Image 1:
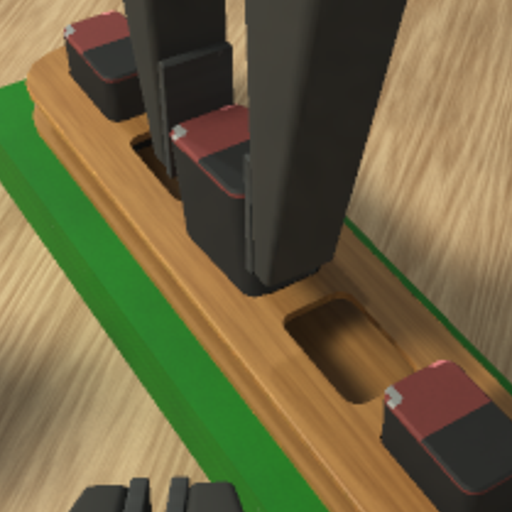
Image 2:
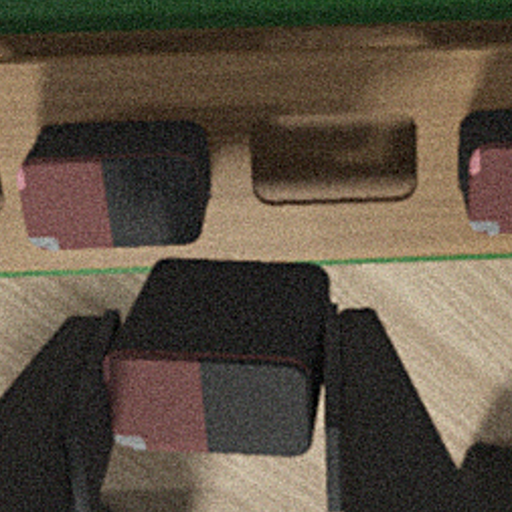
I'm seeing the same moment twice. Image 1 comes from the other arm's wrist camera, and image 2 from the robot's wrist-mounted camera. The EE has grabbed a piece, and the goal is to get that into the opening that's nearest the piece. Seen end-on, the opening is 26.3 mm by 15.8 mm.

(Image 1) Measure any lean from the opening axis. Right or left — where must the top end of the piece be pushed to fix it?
It must be pushed to the right.
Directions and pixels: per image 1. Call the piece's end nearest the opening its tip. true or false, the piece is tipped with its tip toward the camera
true
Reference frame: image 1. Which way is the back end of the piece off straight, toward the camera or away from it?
Away from the camera, by 6°.
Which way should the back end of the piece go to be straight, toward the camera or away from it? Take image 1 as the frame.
Toward the camera, by 6°.
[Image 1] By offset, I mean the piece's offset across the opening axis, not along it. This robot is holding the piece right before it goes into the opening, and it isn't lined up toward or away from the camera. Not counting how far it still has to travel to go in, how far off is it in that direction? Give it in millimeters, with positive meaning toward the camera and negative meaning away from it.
-5 mm
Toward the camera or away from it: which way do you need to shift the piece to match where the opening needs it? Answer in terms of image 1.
Toward
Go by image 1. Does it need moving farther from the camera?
No.
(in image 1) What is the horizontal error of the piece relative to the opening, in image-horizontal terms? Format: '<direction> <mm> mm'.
left 17 mm
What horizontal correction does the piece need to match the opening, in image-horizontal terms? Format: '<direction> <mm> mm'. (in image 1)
right 17 mm
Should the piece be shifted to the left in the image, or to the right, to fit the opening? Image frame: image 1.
It should be shifted to the right.
